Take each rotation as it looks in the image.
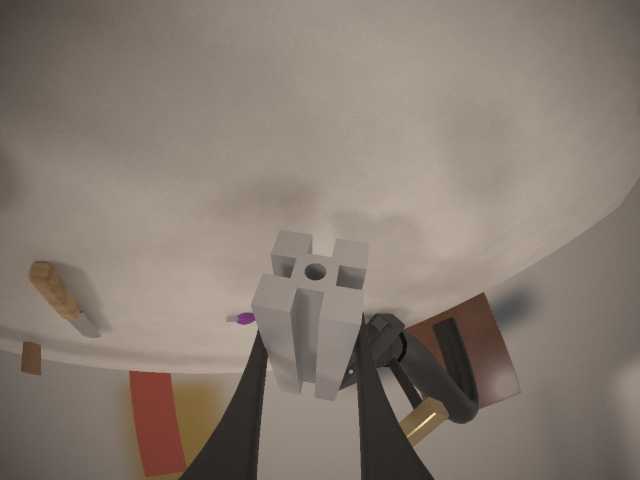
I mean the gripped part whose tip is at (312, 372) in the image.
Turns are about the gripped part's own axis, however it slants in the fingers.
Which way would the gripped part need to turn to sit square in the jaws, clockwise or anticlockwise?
anticlockwise
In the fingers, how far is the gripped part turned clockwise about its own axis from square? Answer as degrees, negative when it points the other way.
10
